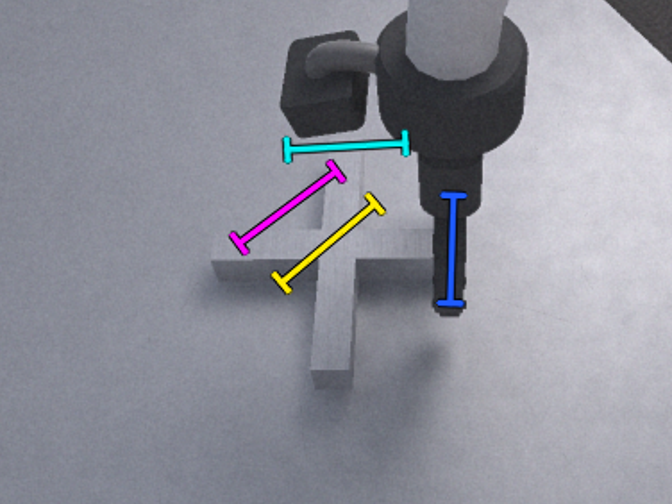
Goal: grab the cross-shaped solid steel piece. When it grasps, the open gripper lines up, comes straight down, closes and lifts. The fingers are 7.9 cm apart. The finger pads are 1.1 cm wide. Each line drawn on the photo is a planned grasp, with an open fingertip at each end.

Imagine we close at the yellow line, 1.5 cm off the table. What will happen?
It's held firmly, and lifts cleanly.
